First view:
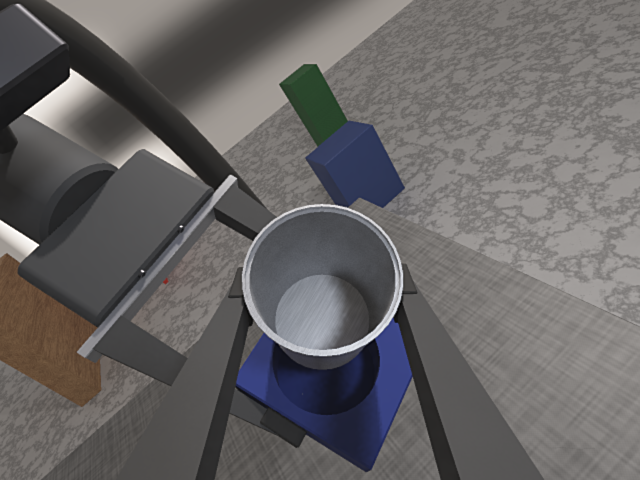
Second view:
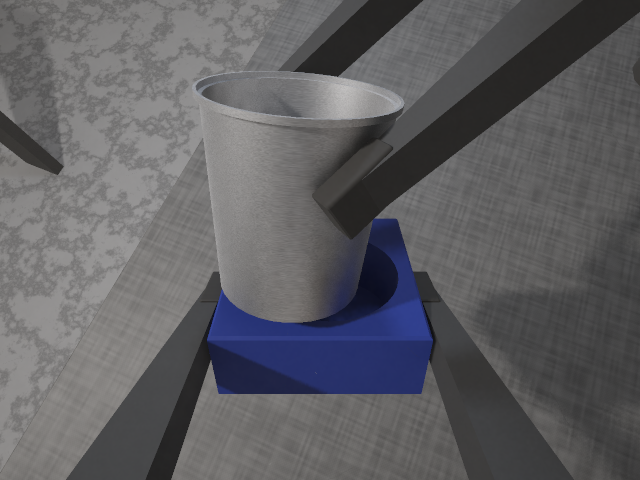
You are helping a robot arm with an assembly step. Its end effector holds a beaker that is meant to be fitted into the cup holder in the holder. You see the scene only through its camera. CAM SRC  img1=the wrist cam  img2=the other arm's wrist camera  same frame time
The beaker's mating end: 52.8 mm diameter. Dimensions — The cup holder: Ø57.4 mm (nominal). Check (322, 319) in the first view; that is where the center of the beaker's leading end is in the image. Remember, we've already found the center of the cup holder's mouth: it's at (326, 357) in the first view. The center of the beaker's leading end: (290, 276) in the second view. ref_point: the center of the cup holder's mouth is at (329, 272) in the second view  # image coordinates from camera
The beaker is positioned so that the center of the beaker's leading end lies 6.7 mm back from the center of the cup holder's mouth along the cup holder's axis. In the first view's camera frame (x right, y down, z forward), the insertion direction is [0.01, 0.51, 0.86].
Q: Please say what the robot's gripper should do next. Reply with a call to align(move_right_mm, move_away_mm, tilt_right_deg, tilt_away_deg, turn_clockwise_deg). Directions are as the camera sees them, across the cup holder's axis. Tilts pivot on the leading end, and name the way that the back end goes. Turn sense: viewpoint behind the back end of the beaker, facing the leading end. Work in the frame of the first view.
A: align(1.9, -18.9, 0, 6, 0)
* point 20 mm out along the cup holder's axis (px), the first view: (326, 346)
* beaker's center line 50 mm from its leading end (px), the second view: (296, 152)
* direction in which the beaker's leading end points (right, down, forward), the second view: [-0.08, 0.85, 0.51]
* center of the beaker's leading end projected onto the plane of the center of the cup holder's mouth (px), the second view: (290, 289)
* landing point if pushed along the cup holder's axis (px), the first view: (322, 323)
